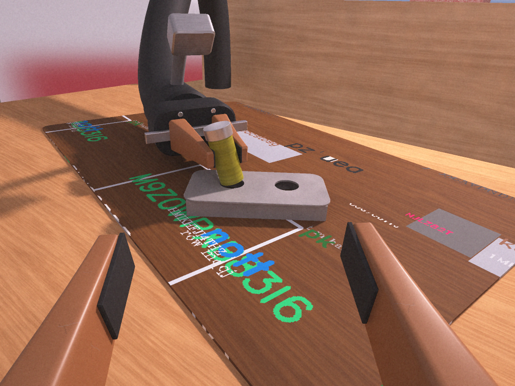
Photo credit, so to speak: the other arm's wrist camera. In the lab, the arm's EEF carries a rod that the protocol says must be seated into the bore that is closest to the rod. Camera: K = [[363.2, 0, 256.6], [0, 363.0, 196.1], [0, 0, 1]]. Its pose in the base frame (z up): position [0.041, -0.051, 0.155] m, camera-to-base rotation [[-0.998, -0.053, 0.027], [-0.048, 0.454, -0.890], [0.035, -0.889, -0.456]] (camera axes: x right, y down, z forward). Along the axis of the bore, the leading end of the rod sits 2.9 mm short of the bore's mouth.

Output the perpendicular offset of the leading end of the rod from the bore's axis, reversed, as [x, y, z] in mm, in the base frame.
[0.1, 0.1, 0.0]

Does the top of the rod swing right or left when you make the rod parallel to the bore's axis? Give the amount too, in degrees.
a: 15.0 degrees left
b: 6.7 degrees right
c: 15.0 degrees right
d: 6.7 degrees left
c

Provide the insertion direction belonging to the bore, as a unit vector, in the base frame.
[0.00, 0.00, -1.00]

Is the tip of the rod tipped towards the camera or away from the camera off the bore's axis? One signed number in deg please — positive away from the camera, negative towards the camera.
-1.1

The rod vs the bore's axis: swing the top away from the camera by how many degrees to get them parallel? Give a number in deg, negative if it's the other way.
-1.1

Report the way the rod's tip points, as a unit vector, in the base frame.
[-0.26, -0.01, -0.97]

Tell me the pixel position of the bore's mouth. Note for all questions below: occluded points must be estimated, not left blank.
(231, 183)

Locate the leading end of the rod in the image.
(232, 180)

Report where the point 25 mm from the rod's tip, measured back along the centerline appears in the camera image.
(224, 154)

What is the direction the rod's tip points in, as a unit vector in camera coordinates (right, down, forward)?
[0.23, 0.87, 0.44]

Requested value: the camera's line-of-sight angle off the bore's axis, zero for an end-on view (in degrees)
64.9

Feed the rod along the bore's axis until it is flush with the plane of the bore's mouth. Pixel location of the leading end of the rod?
(232, 183)
